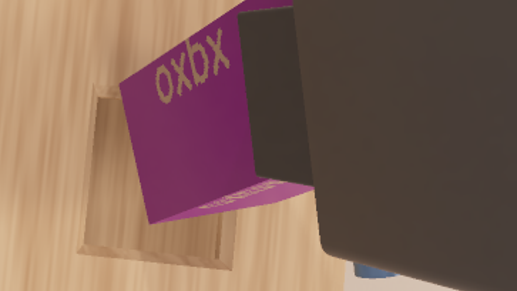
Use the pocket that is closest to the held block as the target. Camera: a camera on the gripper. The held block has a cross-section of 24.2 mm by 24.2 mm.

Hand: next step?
Swing the held block's rear end 9.0° down in the image, pivoting on its tip. Twist it 15.2° clockwise, as seen from its rear end. Move the held block 5.3 mm down in the image and 2.5 mm toward the camera. Then push it straight in.
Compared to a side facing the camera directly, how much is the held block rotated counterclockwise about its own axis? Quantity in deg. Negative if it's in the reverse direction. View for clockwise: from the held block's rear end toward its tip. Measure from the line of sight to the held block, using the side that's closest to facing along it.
-15.1
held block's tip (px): (197, 143)
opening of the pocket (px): (163, 177)
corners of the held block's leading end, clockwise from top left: (118, 84), (243, 67), (275, 203), (148, 224)
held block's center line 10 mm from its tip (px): (223, 131)
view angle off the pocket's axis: 23.5°
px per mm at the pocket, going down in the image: 5.7
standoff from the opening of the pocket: 10.2 mm
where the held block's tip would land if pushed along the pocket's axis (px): (173, 146)
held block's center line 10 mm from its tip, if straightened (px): (223, 141)
